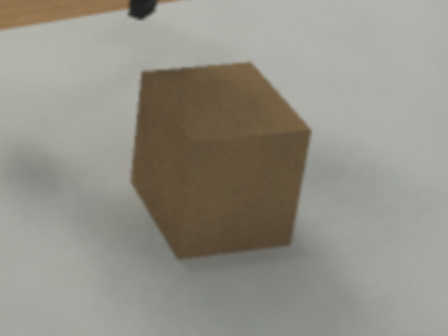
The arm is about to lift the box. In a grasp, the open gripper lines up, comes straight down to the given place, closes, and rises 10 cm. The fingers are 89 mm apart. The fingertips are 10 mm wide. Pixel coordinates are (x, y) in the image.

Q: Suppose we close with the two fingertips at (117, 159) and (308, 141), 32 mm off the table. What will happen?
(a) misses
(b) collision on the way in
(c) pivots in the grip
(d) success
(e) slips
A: d
